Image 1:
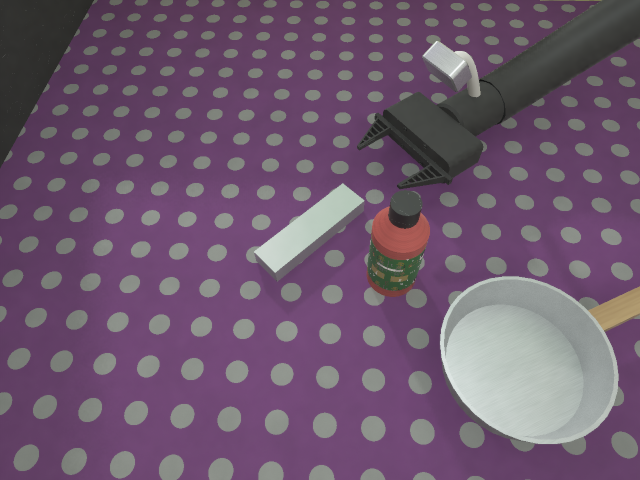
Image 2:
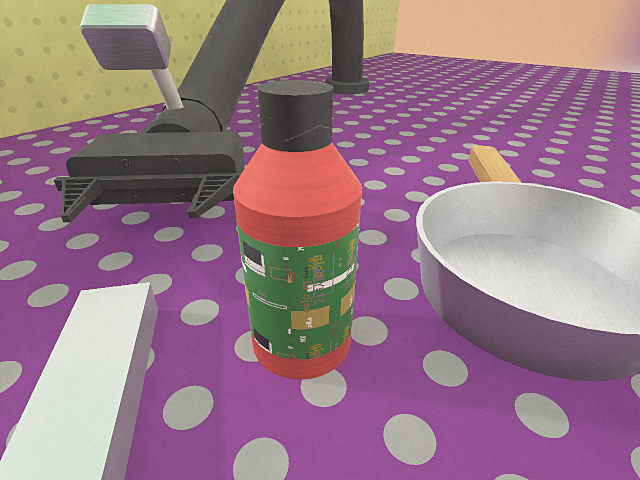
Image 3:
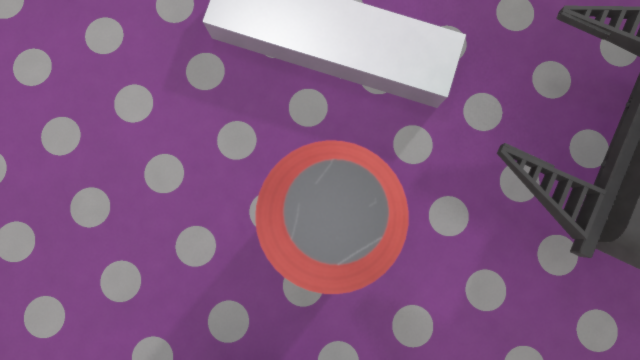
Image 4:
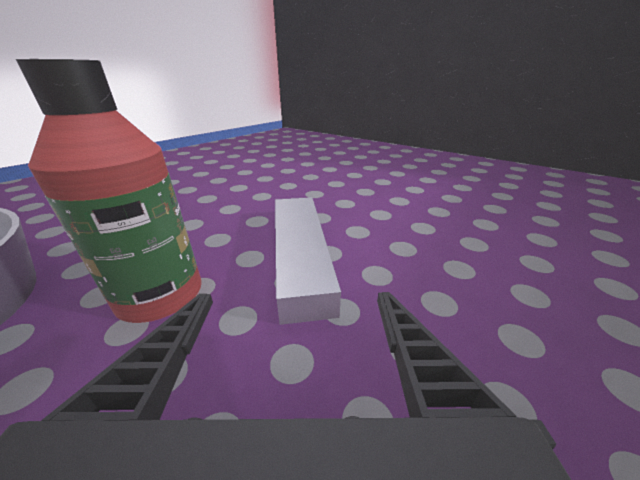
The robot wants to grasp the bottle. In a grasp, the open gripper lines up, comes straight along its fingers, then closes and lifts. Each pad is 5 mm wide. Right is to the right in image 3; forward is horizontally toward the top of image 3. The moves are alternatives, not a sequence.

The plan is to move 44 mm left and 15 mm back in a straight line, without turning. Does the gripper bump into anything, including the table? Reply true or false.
false

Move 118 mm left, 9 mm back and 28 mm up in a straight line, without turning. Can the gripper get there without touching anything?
No.

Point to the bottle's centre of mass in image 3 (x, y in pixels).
[329, 218]

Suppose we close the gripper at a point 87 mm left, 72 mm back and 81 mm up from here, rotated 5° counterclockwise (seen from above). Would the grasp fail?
Yes.

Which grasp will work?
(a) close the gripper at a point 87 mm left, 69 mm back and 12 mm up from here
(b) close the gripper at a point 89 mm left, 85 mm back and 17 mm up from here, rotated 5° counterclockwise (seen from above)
(a)

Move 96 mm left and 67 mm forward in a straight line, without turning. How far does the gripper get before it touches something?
All the way

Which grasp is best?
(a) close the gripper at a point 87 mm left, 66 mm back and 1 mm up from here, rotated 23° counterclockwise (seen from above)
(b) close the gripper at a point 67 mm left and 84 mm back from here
(a)

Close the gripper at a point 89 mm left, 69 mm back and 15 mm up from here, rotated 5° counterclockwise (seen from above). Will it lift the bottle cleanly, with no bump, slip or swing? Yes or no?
Yes

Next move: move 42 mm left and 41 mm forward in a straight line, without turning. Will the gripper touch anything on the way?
No.
